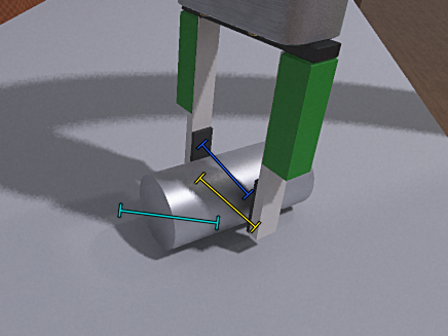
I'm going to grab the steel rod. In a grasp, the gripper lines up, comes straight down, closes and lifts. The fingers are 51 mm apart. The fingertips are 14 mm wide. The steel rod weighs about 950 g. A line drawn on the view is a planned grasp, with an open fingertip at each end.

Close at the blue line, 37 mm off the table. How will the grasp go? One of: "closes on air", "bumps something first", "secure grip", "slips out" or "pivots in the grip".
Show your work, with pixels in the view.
Open fingertips: (202, 144) and (248, 194)
Way in: clear.
The fingers overlap it by 4 mm from their tips.
They meet a corner or a slope.
That's too steep for friction to hold.
Answer: slips out
